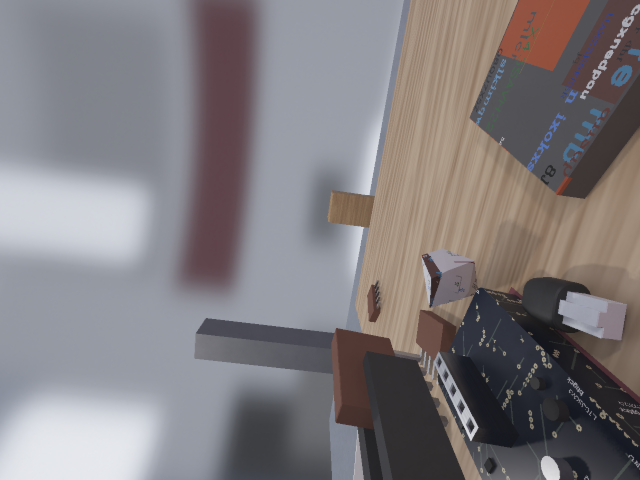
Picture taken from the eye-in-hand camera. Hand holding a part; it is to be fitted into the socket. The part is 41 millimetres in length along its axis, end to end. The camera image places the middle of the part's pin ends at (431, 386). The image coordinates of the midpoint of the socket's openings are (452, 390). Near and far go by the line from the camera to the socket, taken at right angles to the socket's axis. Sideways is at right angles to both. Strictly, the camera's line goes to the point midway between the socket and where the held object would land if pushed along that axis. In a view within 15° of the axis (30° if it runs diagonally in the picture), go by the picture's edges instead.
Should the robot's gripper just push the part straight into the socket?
Yes. It's lined up and straight, so push it straight in.
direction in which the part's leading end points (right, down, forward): [0.97, 0.21, 0.08]
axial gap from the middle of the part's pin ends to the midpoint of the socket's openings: 9.4 mm
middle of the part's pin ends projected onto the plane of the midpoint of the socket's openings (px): (452, 390)
